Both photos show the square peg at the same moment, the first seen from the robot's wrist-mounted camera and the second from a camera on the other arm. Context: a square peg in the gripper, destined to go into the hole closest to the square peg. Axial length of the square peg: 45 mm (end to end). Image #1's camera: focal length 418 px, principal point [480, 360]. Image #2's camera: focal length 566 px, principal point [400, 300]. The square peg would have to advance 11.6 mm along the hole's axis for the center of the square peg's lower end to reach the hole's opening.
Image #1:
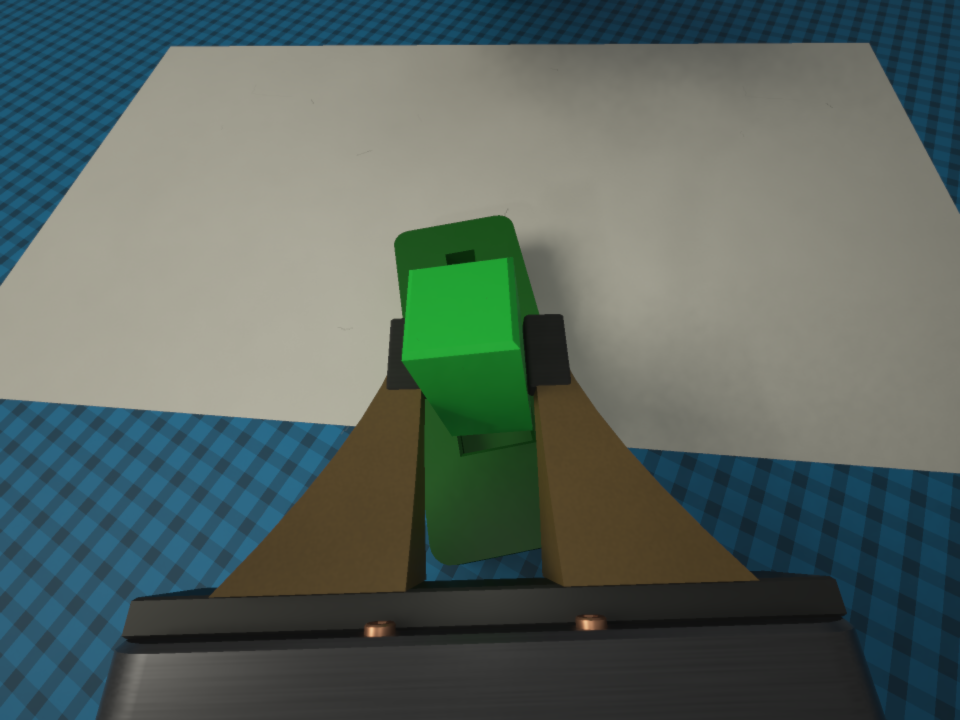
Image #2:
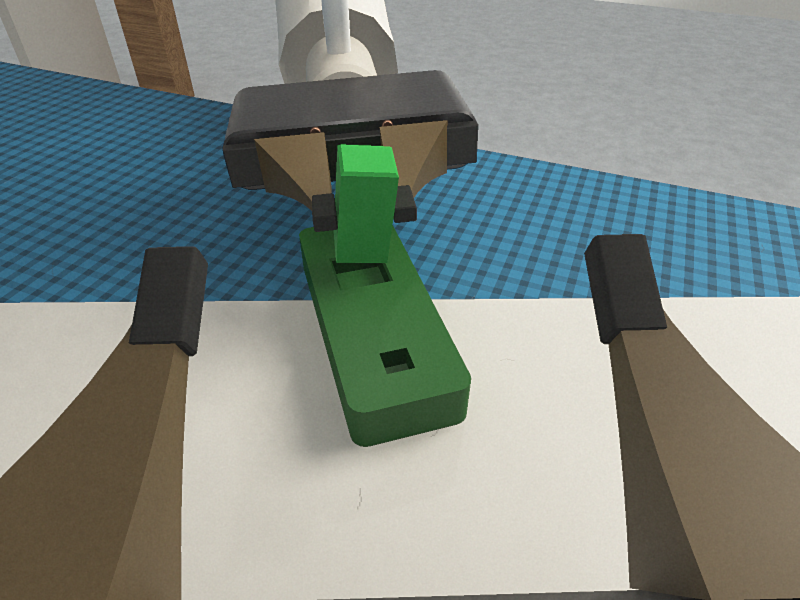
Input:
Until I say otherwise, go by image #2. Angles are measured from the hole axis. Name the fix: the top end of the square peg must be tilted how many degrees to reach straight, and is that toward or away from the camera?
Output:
3 degrees away from the camera
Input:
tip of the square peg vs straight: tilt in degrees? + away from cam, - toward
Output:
+3°
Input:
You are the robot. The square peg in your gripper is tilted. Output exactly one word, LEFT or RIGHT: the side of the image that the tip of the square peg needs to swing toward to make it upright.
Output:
RIGHT
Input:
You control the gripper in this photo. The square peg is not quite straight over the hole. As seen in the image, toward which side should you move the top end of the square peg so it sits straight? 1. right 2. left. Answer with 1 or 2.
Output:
2
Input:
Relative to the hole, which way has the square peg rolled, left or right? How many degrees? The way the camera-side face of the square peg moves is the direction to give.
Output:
9 deg left
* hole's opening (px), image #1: [492, 411]
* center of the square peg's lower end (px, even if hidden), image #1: [491, 397]
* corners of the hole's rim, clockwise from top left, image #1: [451, 385], [519, 372], [536, 438], [463, 453]
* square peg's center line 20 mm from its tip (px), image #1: [479, 364]
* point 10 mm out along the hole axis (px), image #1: [491, 399]
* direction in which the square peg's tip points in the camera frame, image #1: [0.16, 0.48, 0.86]
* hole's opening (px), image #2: [360, 269]
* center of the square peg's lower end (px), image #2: [359, 248]
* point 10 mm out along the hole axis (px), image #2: [359, 251]
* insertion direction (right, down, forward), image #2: [0.00, 0.75, 0.66]
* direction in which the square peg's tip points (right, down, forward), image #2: [-0.12, 0.71, 0.69]
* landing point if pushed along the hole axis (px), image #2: [360, 269]
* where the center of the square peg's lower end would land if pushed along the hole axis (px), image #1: [492, 411]
